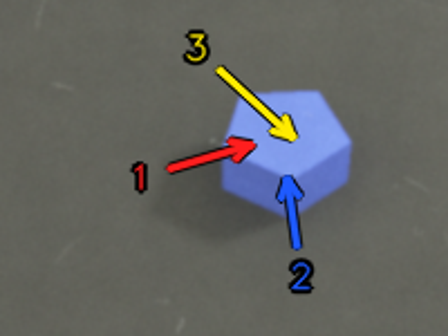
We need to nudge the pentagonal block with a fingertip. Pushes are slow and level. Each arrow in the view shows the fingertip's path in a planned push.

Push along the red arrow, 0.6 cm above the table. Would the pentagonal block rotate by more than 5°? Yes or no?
Yes
